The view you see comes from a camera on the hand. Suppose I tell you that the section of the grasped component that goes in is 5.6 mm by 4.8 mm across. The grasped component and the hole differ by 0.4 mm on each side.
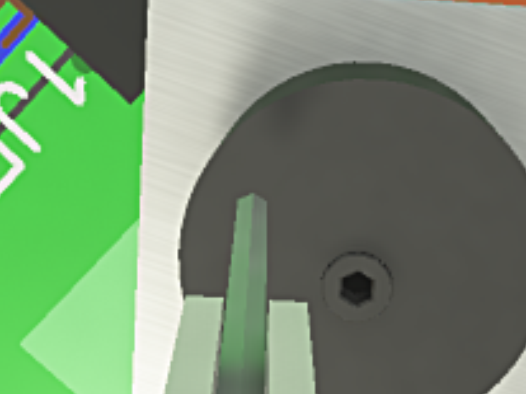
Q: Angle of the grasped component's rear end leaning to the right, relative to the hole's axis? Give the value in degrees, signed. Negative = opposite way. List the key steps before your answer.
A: Tip at (252, 208)
50 mm back along its center line: (245, 320)
If it were straight, that would be at (215, 304)
The difference has a component of 31.2 px to the right
At about 8.32 px/mm, that's 31.2 / 8.32 = 3.8 mm
Its rear end leans asin(3.8 / 50) = 4° that way, so its tip points to the left
So: 4
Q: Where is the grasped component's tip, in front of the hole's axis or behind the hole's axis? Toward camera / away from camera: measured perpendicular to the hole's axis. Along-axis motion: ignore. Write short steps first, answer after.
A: Tip at (252, 208), hole at (357, 288)
Gap along the axis ≈ 9.8 mm
Pushed straight in, it lands at (257, 195)
Its miss has a component of 78.6 px toward the viewer
Scale that way ≈ 5.46 px/mm
Offset = 78.6 / 5.46 = 14.4 mm
So: In front
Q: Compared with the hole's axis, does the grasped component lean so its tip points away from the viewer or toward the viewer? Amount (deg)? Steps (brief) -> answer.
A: Tip at (252, 208)
50 mm back along its center line: (245, 320)
If it were straight, that would be at (215, 304)
The difference has a component of 12.3 px away from the viewer
At about 7.92 px/mm, that's 12.3 / 7.92 = 1.6 mm
Its rear end leans asin(1.6 / 50) = 2° that way, so its tip points toward the viewer
So: Toward, 2°
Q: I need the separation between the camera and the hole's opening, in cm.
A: 18.9 cm
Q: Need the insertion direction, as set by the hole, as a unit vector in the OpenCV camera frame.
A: [0.03, -0.20, 0.98]
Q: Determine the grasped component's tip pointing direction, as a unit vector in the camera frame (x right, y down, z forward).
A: [-0.04, -0.24, 0.97]
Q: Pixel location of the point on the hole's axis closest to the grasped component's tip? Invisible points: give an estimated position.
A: (357, 306)
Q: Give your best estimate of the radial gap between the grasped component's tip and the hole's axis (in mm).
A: 24.5 mm
